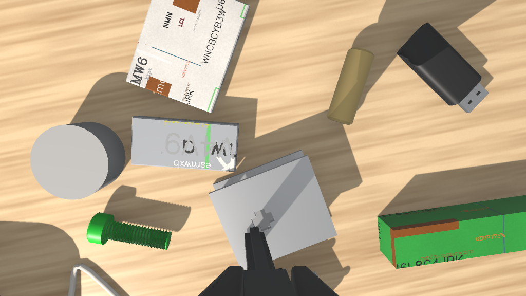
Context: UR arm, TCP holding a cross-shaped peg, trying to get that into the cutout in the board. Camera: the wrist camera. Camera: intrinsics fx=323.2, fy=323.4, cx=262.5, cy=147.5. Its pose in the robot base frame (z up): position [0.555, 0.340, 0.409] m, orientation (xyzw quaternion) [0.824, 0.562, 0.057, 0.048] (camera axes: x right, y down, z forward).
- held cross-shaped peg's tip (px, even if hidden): [254, 236]
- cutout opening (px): [262, 220]
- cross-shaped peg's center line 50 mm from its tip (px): [262, 279]
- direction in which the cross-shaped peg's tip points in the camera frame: [-0.08, -0.02, 1.00]
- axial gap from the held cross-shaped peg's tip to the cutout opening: 0.7 mm
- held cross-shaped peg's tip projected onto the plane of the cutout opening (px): [254, 235]
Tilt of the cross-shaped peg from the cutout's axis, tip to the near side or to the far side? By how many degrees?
far side, 7°
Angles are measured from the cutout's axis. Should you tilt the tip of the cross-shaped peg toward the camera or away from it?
toward
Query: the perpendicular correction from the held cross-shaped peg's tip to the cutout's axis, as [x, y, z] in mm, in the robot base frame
[-5.9, 6.9, 0.0]
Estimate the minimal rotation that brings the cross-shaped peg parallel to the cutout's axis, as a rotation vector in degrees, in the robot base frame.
[5, 6, 0]
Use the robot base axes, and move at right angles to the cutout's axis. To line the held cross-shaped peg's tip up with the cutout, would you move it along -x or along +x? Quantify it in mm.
-x, 5.9 mm
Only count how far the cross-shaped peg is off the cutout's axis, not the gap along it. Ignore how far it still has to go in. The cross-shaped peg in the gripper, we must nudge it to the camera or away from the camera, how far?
To the camera, 7.8 mm.
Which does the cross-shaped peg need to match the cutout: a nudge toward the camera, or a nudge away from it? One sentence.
It needs a nudge toward the camera.
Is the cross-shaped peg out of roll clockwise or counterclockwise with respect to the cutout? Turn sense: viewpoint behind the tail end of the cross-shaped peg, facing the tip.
clockwise
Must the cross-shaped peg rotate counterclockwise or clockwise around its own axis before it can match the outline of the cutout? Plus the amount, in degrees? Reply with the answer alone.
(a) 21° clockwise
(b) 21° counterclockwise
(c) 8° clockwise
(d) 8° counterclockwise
b
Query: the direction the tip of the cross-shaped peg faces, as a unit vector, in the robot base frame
[0.10, -0.09, -0.99]
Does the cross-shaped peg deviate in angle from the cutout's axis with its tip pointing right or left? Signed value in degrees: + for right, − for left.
-3
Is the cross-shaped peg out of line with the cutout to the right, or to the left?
left
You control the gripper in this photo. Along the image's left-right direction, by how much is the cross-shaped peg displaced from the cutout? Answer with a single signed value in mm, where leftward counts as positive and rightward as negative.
+4.8 mm
